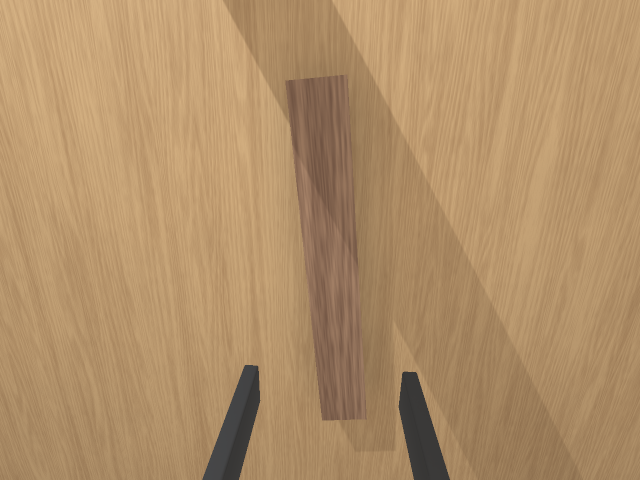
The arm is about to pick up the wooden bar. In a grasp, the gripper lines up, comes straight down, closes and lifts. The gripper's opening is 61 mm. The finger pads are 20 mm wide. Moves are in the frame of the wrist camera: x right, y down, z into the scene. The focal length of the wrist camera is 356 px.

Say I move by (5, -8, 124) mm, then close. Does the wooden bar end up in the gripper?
Yes

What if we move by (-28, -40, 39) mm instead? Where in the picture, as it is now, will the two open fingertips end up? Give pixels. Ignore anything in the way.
(221, 280) and (332, 284)

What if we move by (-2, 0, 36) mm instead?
(267, 355) and (380, 359)

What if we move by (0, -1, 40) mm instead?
(272, 350) and (383, 355)

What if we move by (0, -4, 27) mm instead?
(269, 351) and (387, 356)

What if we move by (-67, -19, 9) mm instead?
(119, 333) and (248, 338)

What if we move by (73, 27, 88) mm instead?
(388, 370) and (478, 374)

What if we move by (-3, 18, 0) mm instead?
(252, 422) and (391, 429)
